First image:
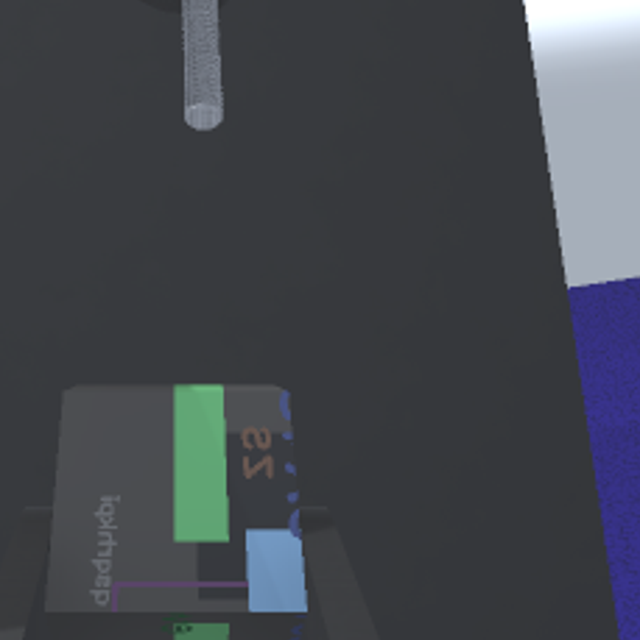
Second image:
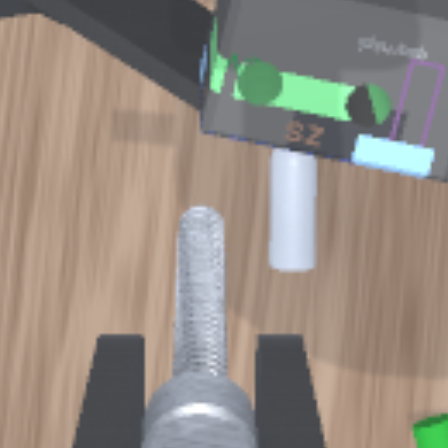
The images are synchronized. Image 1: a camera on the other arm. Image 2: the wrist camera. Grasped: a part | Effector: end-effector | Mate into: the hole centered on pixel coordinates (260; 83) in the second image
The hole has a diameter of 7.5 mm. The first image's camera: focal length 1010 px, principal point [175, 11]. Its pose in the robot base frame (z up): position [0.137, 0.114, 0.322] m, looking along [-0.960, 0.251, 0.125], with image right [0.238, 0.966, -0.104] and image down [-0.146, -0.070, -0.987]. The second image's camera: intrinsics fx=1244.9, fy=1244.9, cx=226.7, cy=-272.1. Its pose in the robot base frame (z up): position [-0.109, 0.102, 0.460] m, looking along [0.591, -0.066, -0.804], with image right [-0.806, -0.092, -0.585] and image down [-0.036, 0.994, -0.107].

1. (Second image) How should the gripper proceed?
Move the part 0.9 cm right and 0.1 cm away from the camera. Then push it straight in.
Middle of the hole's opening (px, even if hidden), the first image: [195, 407]
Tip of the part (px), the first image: [203, 118]
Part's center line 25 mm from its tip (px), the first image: [200, 8]
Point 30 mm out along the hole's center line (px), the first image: [193, 215]
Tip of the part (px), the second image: [201, 225]
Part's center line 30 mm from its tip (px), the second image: [200, 384]
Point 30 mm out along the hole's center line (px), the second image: [268, 180]
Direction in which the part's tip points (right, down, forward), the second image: [-0.01, -0.17, 0.99]
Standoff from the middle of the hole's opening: 4.2 cm
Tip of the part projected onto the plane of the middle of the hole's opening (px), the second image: [202, 81]
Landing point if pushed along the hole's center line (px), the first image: [210, 373]
